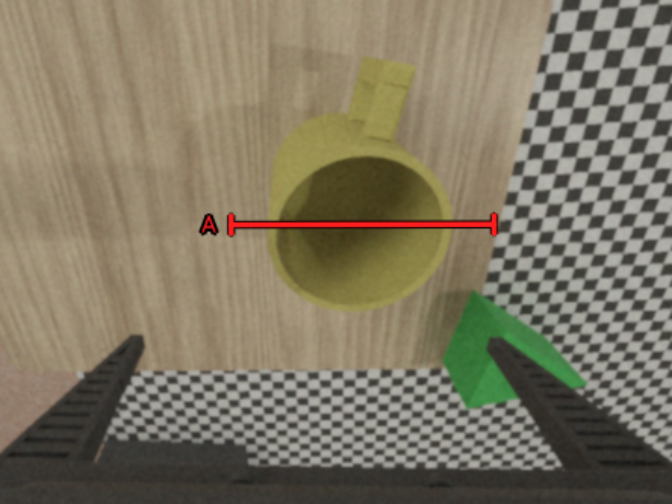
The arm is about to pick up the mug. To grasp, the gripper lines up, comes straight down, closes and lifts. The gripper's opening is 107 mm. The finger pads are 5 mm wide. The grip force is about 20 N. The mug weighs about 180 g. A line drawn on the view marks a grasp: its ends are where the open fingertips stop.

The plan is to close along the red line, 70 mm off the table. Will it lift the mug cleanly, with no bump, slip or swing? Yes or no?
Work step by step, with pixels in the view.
Open fingertips: [231, 224] and [494, 224]
Way in: clear.
The fingers overlap it by 7 mm from their tips.
Width at the pads: 71 mm
Once gripped, the pads press on it about 5° from head-on.
Weight: about 180 g
Center of mass: [346, 186], 3 mm horizontally from the middle of where it's gripped
The pads can hold that.
Answer: Yes
